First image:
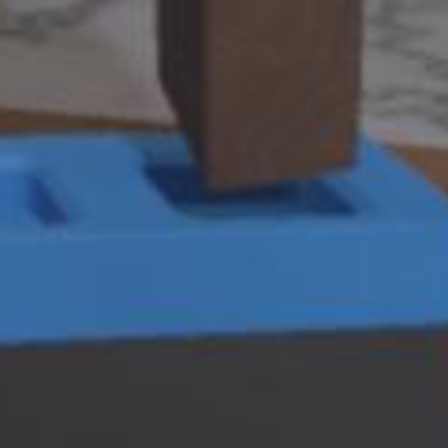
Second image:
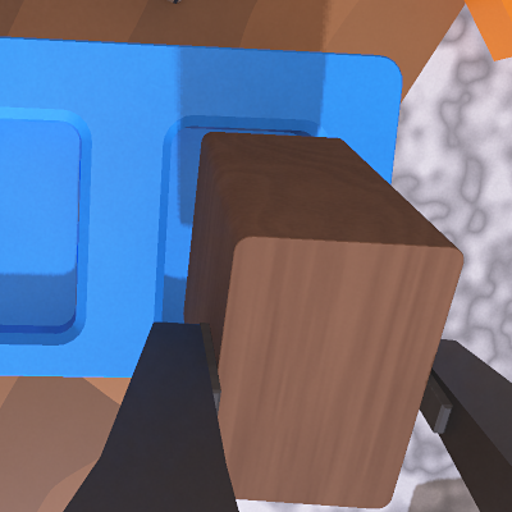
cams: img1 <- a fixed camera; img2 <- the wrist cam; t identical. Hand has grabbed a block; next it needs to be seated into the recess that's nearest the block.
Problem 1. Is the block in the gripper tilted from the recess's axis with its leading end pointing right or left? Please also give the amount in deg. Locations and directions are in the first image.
right, 2°
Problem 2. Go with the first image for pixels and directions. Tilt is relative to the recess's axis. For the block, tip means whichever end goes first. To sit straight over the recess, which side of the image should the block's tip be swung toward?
Left
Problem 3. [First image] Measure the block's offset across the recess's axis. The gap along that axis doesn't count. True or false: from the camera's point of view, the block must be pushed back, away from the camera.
False
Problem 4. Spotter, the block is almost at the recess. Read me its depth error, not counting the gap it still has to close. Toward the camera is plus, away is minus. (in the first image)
-1 mm
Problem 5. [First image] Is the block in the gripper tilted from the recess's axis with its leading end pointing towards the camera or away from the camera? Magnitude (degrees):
away, 17°
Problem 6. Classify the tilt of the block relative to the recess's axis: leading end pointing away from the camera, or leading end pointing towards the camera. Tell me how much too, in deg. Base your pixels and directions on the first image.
away, 17°
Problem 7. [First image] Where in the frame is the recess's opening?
(249, 181)
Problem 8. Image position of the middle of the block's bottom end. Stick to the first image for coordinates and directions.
(255, 121)
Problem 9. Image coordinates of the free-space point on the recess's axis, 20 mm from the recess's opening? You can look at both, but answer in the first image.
(254, 57)
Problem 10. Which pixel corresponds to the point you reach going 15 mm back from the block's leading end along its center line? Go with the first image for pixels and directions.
(255, 35)
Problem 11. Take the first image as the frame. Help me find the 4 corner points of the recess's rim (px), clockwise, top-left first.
(134, 153), (302, 149), (373, 211), (191, 217)
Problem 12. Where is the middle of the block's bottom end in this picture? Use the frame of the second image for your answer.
(259, 236)
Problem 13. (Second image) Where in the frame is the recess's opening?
(241, 236)
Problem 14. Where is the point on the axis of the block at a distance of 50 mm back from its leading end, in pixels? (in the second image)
(319, 385)
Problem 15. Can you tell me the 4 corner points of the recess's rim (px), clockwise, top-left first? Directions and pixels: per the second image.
(174, 124), (323, 130), (303, 341), (162, 338)
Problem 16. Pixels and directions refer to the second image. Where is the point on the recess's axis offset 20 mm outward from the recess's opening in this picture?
(271, 248)
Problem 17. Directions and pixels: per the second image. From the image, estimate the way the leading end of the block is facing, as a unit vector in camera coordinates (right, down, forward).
[0.06, -0.45, 0.89]
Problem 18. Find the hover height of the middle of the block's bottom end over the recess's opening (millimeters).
10 mm
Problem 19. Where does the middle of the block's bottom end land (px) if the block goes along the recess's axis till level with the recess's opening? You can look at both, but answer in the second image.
(245, 231)
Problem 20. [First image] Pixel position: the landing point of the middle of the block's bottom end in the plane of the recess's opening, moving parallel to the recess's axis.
(252, 180)
